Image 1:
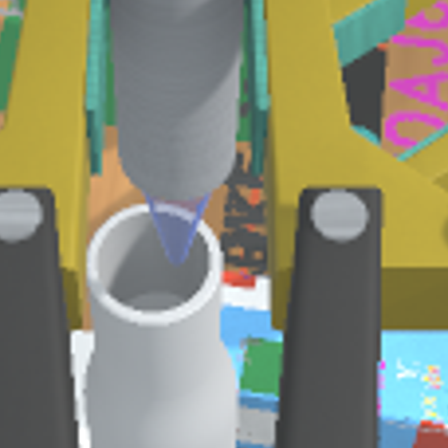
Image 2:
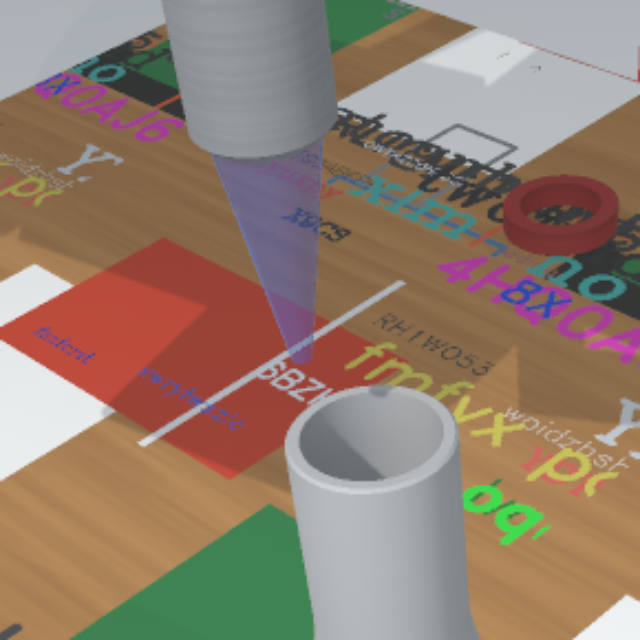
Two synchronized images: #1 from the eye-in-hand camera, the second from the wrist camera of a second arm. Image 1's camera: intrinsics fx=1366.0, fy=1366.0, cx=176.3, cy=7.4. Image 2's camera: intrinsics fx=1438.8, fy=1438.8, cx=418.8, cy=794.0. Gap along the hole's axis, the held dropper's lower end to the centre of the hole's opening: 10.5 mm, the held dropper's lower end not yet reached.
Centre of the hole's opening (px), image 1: (153, 260)
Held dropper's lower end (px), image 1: (176, 258)
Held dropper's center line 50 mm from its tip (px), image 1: (176, 29)
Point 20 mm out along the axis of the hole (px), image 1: (149, 186)
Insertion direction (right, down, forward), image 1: [0.01, 0.64, 0.77]
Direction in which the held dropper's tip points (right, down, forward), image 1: [0.00, 0.64, 0.77]
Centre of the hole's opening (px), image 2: (371, 435)
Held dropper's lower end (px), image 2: (302, 357)
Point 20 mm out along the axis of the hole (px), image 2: (352, 275)
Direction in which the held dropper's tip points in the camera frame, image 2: [0.08, 0.62, 0.78]
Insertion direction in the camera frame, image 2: [0.07, 0.63, 0.77]
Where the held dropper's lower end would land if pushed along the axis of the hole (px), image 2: (314, 437)
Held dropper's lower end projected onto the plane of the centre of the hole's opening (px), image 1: (177, 294)
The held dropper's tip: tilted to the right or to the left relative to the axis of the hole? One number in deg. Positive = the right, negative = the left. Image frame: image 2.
1
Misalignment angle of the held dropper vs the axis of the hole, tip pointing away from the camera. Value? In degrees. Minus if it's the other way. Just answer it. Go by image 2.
1
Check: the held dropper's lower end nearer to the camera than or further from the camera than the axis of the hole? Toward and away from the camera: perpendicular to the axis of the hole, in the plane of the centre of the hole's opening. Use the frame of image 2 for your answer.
Further
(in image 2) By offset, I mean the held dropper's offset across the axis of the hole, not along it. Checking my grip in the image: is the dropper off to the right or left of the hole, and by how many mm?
Left, 7 mm
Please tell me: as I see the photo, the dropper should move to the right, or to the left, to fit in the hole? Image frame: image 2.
To the right
